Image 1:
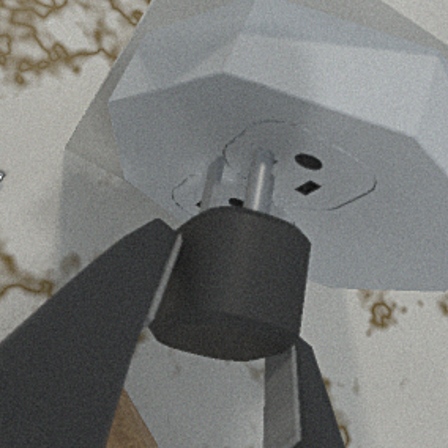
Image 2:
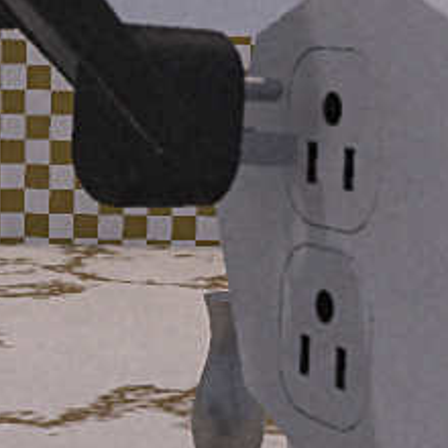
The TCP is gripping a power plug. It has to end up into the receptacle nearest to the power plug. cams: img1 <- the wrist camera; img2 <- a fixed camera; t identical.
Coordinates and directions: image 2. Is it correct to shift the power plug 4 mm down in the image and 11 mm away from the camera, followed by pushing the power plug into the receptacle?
Not yet. That move goes the wrong way. Tilt the power plug's tail end 10° away from the camera, pivoting on its tip. Move the power plug 4 mm down in the image and 11 mm towards the camera. Then guide it straight in.
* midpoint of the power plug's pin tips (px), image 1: (252, 161)
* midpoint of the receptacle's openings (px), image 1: (296, 169)
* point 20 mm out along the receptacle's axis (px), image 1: (268, 243)
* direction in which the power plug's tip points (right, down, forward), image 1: [0.15, -0.87, 0.47]
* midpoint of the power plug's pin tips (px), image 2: (275, 120)
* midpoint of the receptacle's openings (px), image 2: (331, 139)
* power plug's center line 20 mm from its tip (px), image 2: (196, 117)
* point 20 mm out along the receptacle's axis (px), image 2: (241, 141)
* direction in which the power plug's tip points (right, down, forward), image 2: [0.79, -0.02, 0.62]
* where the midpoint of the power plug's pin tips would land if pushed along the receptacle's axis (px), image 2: (299, 119)
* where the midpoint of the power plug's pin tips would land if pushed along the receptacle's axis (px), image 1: (260, 141)
